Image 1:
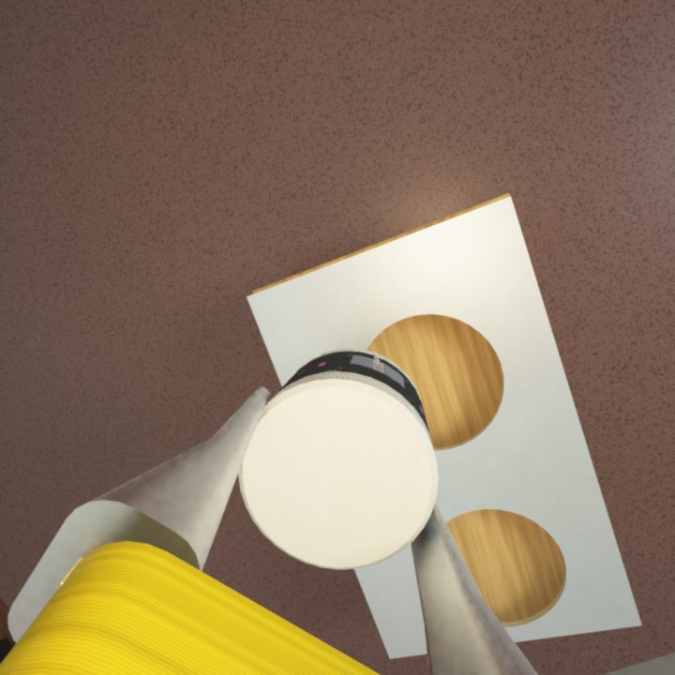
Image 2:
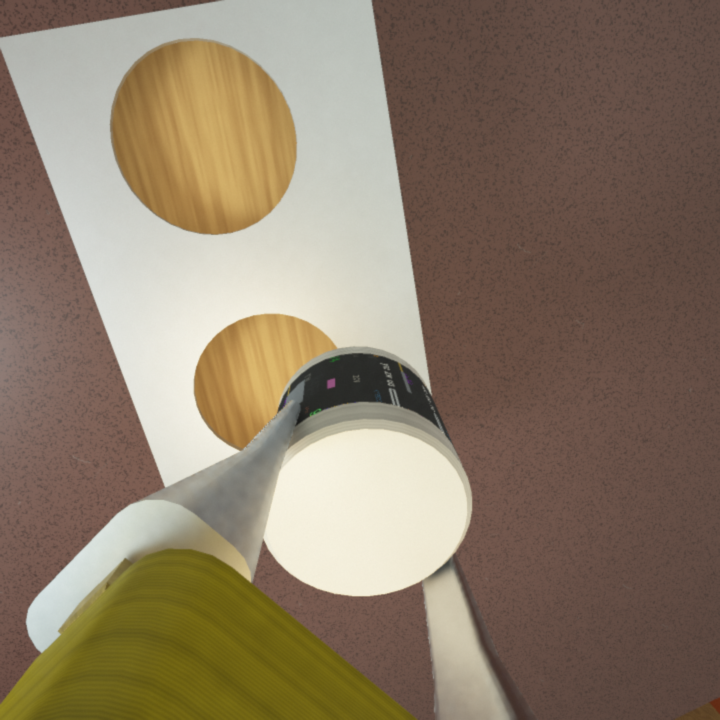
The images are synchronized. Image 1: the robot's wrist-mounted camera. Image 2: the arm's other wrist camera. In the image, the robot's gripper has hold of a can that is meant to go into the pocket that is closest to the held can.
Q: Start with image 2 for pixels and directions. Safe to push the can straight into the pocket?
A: Not yet. Swing the can's tail end 7° right and 2° to the near side, pivoting on its leading end. Shift the can 32.9 mm left and 5.4 mm to the near side. Then guide it straight in.
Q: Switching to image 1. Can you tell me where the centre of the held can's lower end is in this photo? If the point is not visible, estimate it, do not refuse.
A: [351, 418]
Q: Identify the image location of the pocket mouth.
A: [429, 384]
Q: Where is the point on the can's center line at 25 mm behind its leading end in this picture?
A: [346, 437]
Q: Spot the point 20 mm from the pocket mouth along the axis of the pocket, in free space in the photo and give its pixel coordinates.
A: [428, 397]
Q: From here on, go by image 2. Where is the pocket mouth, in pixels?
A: [272, 388]
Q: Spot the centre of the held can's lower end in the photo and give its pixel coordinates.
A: [355, 417]
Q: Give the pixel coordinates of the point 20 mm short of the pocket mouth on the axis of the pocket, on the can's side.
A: [273, 404]
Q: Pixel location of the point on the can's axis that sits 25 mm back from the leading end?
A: [359, 449]
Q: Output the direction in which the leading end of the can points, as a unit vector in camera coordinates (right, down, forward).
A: [-0.05, -0.37, 0.93]
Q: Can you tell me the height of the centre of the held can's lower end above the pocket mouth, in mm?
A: 39.1
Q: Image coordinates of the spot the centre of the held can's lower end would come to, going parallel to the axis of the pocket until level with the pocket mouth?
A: [342, 384]
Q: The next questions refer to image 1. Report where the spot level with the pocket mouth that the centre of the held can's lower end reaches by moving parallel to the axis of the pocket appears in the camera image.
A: [364, 390]
